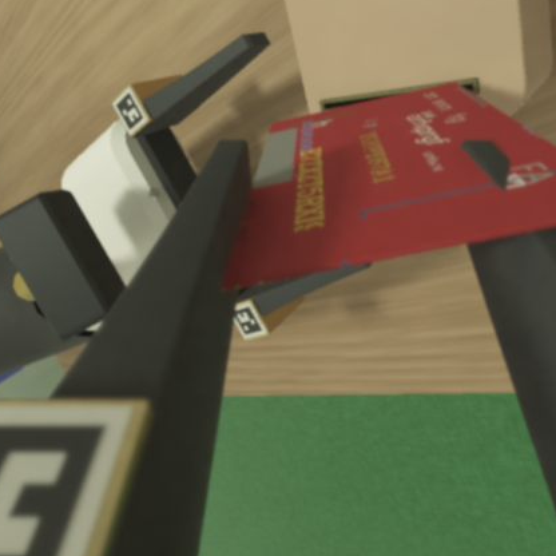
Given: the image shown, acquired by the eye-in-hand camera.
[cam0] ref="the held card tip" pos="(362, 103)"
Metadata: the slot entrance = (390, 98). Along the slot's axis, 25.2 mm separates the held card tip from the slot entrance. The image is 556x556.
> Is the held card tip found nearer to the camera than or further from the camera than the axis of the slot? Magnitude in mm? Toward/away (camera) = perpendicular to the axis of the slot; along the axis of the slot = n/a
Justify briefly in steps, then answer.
Tip at (362, 103), slot at (390, 98)
Gap along the axis ≈ 25.2 mm
Pushed straight in, it lands at (397, 86)
Its miss has a component of 11.2 px nearer to the camera
Scale that way ≈ 2.74 px/mm
Offset = 11.2 / 2.74 = 4.1 mm
Answer: 4.1 mm nearer

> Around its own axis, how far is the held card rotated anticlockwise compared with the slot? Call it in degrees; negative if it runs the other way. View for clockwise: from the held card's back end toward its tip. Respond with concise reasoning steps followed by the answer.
Across its tip, its midline runs from (277, 122) to (449, 84)
Matched to the slot, that would run from (277, 124) to (449, 82)
So it's rolled about 1° clockwise
Answer: -1

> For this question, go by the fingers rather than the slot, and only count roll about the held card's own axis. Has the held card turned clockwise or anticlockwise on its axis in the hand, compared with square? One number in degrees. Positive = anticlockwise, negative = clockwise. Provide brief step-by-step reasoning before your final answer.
Across its tip, its midline runs from (277, 122) to (449, 84)
Square in the fingers, that would run from (274, 103) to (450, 103)
So it's rolled about 13° anticlockwise
Answer: 13

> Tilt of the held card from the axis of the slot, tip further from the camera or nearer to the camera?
Further

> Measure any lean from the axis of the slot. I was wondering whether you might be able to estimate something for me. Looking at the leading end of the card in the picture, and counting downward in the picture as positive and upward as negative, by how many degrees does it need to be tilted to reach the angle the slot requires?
+14°

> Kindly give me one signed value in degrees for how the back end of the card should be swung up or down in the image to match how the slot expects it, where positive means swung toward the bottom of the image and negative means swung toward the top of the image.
-14°

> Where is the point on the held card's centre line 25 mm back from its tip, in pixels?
(371, 125)

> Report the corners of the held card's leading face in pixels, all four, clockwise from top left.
(276, 121), (449, 82), (450, 85), (277, 124)

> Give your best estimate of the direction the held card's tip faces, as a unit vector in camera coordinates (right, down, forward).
[0.00, -0.39, 0.92]

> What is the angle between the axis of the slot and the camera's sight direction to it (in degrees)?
28

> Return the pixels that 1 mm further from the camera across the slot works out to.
2.7

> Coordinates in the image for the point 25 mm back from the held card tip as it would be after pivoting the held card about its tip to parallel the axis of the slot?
(315, 125)
